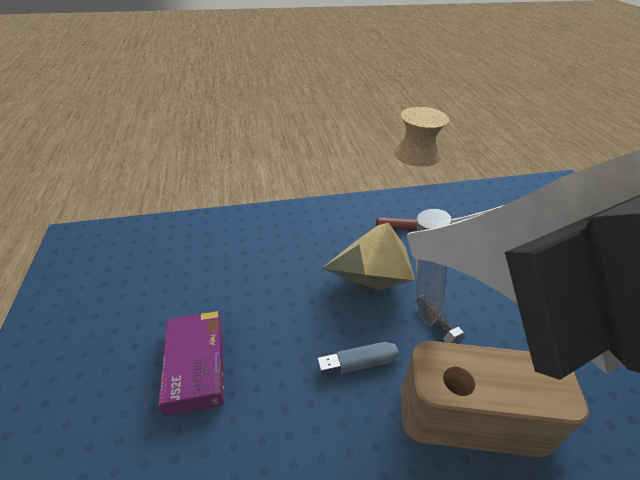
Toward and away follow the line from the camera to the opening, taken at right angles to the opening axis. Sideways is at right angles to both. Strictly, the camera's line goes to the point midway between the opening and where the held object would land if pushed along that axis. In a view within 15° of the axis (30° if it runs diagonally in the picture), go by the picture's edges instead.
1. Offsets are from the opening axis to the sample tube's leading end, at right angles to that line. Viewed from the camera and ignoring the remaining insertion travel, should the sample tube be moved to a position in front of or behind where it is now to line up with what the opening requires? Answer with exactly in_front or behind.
in_front
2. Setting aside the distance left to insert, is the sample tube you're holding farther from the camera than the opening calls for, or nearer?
Farther
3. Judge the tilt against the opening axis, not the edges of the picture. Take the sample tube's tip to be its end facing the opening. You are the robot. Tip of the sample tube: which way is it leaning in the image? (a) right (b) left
a
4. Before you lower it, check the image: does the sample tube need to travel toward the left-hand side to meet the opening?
No
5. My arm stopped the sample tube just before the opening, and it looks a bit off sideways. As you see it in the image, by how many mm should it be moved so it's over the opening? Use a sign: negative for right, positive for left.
-23 mm
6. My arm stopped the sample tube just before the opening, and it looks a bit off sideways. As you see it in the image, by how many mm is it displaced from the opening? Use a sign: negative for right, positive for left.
+23 mm
